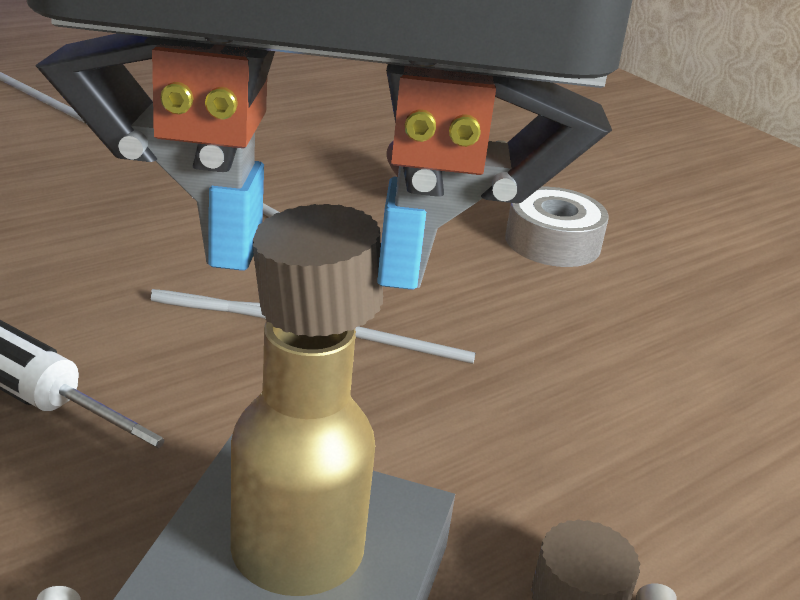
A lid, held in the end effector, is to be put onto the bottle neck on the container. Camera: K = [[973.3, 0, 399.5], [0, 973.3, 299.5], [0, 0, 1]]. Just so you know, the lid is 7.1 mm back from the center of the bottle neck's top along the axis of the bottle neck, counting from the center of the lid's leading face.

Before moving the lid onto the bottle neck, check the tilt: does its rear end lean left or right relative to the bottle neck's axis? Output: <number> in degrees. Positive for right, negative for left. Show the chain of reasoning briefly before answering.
Leading end at (322, 301)
10 mm back along its center line: (318, 260)
If it were straight, that would be at (324, 260)
The difference has a component of 6.2 px left
At about 4.88 px/mm, that's 6.2 / 4.88 = 1.3 mm
Its rear end leans asin(1.3 / 10) = 7° that way, so its leading end points right
Answer: -7
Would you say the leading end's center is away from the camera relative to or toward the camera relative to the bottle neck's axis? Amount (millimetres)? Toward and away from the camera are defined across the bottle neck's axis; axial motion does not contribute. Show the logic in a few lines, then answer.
Leading end at (322, 301), bottle neck at (310, 327)
Gap along the axis ≈ 7.1 mm
Pushed straight on, it lands at (320, 328)
Its miss has a component of 0.6 px toward the camera
Scale that way ≈ 2.62 px/mm
Offset = 0.6 / 2.62 = 0.2 mm
Answer: Toward, 0.2 mm
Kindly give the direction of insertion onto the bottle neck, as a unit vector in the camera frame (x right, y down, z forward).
[-0.10, 0.84, 0.53]
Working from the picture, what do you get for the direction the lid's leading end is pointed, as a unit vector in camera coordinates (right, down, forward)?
[0.03, 0.84, 0.54]
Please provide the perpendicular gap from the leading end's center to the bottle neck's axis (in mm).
2.1 mm
